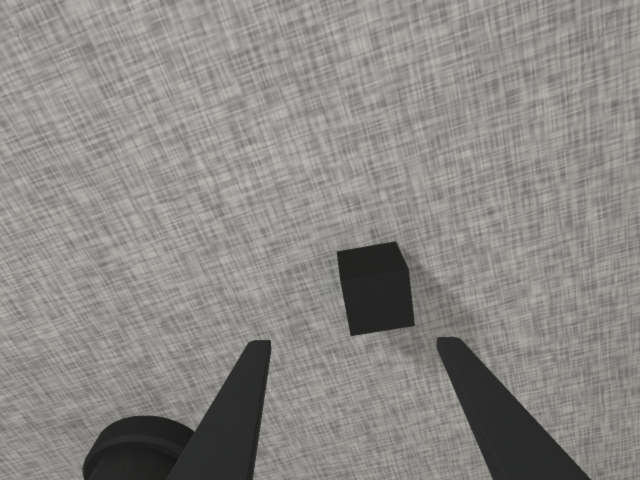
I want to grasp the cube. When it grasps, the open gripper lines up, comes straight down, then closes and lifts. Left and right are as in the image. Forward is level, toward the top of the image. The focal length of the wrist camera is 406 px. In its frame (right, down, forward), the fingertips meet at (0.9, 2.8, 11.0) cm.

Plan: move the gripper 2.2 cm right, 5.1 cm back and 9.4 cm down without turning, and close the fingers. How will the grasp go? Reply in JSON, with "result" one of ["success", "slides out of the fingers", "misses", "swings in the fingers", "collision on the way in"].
{"result": "misses"}

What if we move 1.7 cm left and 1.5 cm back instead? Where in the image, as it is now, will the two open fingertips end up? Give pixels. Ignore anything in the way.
(214, 386) and (371, 383)

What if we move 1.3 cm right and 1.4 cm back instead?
(320, 384) and (478, 381)

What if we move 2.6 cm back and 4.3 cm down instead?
(284, 329) and (398, 327)

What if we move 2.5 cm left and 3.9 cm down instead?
(212, 277) and (338, 275)

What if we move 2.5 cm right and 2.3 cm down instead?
(354, 298) and (492, 296)

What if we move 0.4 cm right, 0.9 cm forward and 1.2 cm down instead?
(288, 294) and (443, 291)

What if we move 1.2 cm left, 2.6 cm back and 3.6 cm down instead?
(252, 340) and (371, 338)
